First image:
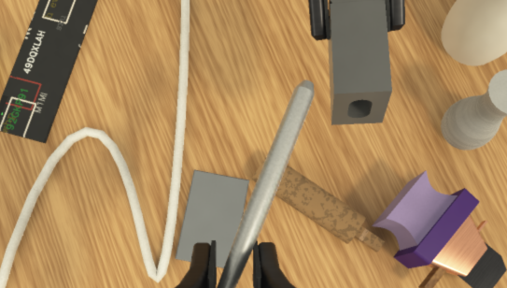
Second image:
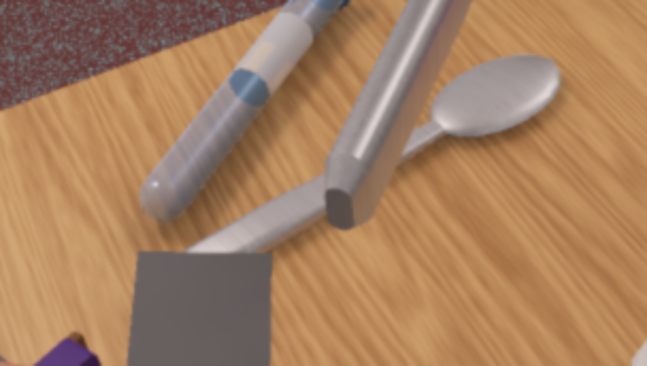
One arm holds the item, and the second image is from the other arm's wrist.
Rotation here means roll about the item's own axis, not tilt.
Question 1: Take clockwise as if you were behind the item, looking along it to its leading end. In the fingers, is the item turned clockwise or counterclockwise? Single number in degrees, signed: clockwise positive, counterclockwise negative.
-0.5

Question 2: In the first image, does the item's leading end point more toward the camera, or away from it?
away

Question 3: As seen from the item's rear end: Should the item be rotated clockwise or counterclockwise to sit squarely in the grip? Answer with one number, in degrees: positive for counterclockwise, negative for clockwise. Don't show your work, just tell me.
-0.5
